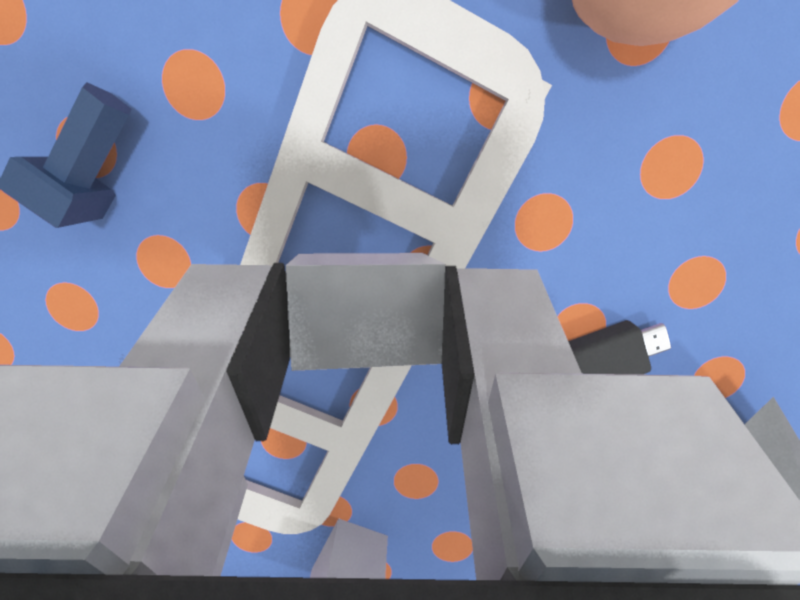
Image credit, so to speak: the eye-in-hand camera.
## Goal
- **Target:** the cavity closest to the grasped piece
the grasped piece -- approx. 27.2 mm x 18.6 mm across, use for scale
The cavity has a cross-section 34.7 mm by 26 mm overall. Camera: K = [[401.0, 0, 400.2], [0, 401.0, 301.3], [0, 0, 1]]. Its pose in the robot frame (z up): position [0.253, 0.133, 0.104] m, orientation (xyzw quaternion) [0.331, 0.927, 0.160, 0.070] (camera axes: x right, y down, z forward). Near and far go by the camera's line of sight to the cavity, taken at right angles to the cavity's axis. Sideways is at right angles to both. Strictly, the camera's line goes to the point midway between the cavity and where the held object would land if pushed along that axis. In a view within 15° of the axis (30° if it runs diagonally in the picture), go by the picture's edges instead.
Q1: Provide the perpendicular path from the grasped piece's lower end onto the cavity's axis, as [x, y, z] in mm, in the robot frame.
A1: [0.2, -6.3, 0.0]
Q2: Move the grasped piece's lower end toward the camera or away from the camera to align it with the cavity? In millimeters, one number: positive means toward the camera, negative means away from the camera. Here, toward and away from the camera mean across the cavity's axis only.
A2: 2
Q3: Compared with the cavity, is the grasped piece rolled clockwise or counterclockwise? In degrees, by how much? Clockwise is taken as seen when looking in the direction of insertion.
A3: 24 degrees counterclockwise
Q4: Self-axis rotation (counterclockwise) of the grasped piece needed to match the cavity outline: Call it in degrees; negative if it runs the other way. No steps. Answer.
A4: -24
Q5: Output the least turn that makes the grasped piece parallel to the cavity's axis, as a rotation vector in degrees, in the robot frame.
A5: [0, 12, 0]
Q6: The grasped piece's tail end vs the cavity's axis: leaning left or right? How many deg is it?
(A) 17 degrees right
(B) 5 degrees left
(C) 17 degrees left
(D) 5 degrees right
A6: D
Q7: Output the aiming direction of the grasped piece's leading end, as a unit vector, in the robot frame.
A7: [0.21, 0.00, -0.98]
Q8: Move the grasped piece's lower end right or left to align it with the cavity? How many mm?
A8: 6 mm left
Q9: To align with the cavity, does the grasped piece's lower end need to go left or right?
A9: left
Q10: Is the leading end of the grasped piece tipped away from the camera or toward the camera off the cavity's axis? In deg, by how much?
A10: 11 degrees away
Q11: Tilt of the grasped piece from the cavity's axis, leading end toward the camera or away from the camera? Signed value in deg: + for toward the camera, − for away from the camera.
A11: -11
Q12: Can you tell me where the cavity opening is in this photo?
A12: (351, 259)
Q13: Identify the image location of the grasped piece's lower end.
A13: (362, 294)
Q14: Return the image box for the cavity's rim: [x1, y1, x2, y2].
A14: [270, 181, 435, 329]
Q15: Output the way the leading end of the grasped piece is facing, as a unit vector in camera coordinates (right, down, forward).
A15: [-0.14, -0.21, 0.97]
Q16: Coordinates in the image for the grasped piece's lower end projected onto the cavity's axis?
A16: (343, 274)
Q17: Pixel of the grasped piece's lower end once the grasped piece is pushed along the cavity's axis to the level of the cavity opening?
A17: (368, 277)
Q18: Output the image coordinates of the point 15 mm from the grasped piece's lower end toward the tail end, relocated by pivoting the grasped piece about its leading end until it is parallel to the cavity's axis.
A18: (353, 320)
